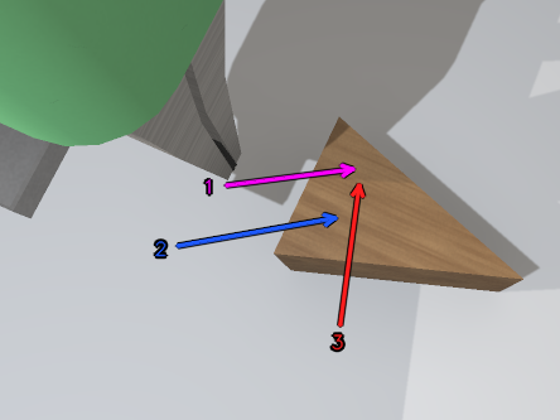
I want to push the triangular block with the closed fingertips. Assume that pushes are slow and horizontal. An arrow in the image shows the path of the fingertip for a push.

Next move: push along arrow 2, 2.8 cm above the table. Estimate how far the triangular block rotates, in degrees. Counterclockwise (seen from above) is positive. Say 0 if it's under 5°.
0
